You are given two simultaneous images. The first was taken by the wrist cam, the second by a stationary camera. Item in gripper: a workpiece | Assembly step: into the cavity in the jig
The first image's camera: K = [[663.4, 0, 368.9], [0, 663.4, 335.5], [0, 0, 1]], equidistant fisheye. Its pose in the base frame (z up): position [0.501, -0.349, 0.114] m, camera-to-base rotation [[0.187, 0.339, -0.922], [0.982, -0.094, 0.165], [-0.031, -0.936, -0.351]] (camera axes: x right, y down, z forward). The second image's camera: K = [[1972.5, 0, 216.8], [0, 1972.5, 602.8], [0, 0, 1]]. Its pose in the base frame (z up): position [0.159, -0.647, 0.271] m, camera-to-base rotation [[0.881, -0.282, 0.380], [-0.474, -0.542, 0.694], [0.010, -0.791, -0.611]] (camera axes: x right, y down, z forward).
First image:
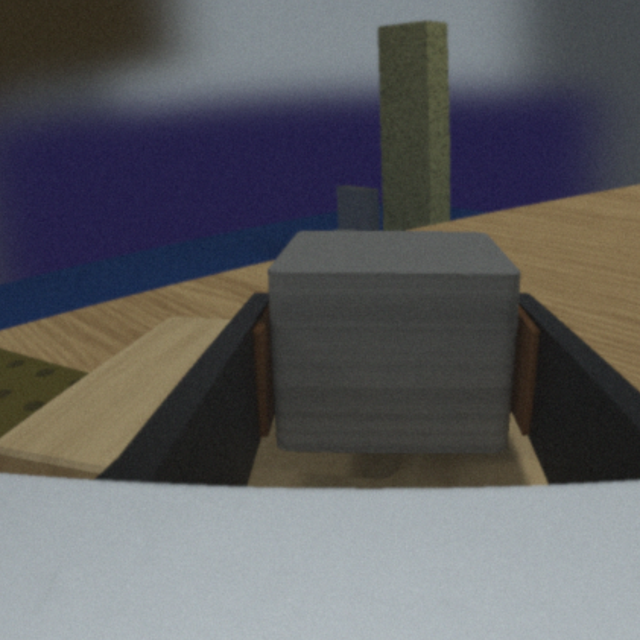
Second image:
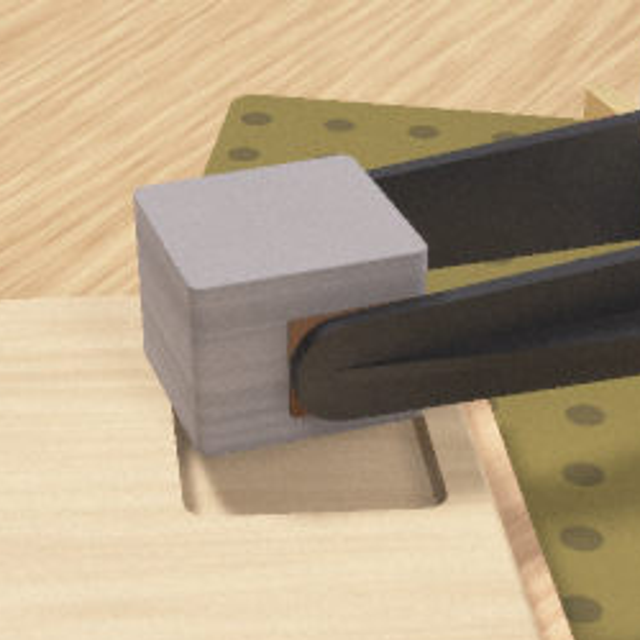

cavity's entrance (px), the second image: (303, 439)
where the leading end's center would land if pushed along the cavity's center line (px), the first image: (391, 413)
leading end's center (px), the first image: (391, 405)
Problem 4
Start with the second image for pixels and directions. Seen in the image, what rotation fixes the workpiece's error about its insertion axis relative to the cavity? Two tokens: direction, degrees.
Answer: clockwise 11.4
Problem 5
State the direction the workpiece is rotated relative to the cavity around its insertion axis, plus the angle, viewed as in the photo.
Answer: counterclockwise, 11.4°
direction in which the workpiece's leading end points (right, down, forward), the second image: [0.04, 0.80, 0.60]
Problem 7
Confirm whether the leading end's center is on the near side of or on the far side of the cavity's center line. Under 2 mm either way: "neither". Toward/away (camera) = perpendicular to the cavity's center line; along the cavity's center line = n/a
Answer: far side
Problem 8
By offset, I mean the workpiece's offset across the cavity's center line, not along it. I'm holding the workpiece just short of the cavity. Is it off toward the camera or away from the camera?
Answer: It's off away from the camera.
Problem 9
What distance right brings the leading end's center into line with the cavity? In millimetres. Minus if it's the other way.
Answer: 5.8
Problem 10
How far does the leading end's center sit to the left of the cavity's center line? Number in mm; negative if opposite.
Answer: 5.8
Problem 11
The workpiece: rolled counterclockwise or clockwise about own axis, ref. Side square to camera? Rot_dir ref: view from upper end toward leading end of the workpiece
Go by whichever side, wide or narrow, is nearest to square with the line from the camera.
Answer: counterclockwise
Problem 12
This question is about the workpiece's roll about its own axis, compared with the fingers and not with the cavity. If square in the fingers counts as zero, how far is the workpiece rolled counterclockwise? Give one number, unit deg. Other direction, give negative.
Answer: -1.5
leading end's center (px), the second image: (279, 381)
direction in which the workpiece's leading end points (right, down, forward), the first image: [0.00, 0.95, 0.31]
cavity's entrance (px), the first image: (309, 412)
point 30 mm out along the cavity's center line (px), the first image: (301, 300)
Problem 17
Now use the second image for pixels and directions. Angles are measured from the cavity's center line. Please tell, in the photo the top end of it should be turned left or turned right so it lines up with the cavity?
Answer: right
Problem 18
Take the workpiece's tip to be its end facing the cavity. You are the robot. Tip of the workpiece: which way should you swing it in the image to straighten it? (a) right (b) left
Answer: b
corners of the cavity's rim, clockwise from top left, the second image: (167, 377), (409, 369), (451, 507), (184, 517)
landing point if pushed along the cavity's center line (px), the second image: (279, 389)
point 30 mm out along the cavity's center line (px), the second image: (308, 318)
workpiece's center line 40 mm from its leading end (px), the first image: (393, 248)
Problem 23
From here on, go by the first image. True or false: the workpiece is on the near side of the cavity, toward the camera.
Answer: True
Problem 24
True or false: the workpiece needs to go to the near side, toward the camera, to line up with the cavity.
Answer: False
